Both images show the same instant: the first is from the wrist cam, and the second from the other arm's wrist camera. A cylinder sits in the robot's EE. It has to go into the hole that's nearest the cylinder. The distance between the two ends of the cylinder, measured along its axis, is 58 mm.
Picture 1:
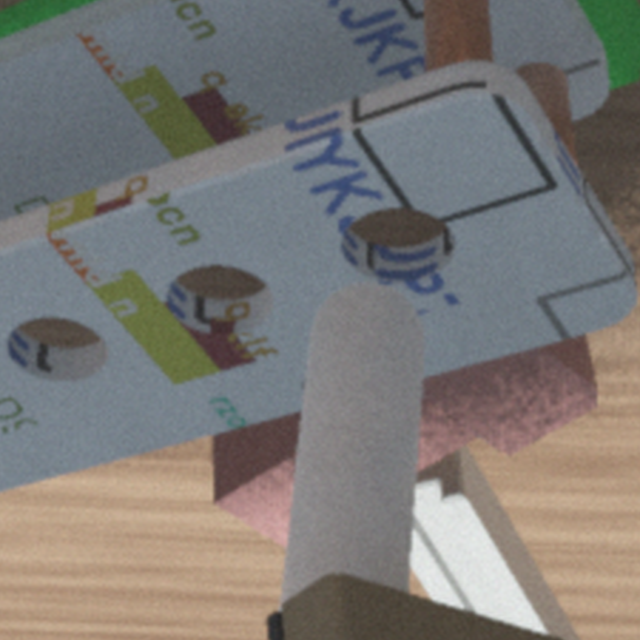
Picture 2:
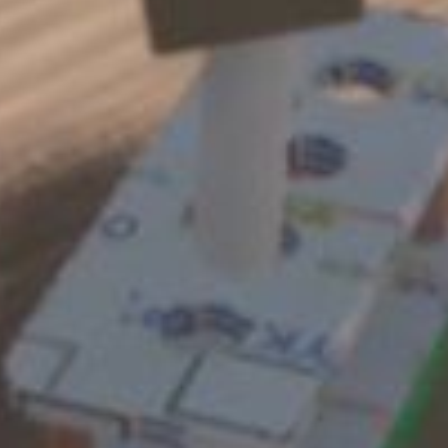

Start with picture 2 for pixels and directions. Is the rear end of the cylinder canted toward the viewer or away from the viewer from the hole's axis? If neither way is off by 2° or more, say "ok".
away
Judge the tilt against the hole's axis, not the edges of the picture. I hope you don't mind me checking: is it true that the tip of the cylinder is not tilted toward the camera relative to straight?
No
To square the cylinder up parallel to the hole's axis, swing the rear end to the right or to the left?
left
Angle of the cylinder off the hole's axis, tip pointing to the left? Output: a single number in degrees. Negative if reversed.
2
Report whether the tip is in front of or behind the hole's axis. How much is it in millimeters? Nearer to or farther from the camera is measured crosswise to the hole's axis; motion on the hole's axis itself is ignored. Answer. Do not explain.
0 mm
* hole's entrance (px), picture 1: (398, 245)
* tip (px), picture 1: (371, 295)
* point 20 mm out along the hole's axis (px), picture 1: (402, 463)
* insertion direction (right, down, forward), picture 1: [0.13, -0.69, 0.71]
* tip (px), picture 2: (233, 272)
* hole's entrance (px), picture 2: (203, 329)
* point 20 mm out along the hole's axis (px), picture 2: (209, 148)
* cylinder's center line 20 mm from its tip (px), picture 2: (247, 77)
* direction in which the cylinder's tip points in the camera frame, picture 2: [-0.05, 0.80, 0.60]
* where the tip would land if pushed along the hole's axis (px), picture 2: (231, 328)
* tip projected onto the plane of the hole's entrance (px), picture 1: (371, 231)
